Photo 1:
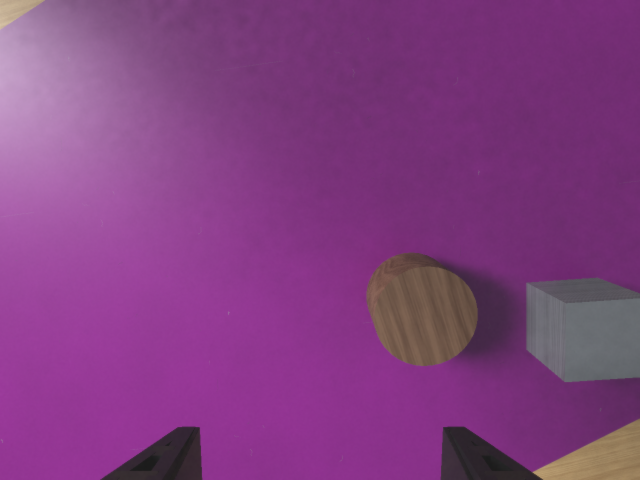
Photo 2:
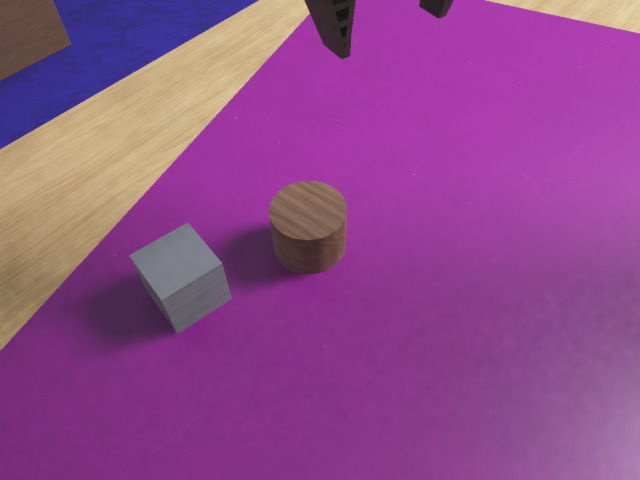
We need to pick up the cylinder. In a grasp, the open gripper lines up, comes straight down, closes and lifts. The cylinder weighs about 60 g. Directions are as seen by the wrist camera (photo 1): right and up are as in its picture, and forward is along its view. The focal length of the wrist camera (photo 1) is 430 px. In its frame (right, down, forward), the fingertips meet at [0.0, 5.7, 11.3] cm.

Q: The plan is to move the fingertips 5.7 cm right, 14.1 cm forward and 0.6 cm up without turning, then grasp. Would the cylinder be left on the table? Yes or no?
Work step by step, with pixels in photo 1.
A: Open fingertips: [363, 326] and [470, 326]
Their height above the table: 1.9 cm
Way in: clear.
The fingers overlap it by 2.2 cm from their tips.
Width at the pads: 5.3 cm
Once gripped, the pads press on it about 15° from head-on.
Weight: about 60 g
Center of mass: [417, 305], 1.3 cm horizontally from the middle of where it's gripped
The pads can hold that.
Answer: No

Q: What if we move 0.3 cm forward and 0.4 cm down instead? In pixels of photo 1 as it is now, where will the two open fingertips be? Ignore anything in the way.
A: [204, 464] and [437, 464]

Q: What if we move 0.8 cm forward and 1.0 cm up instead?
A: [209, 406] and [433, 406]
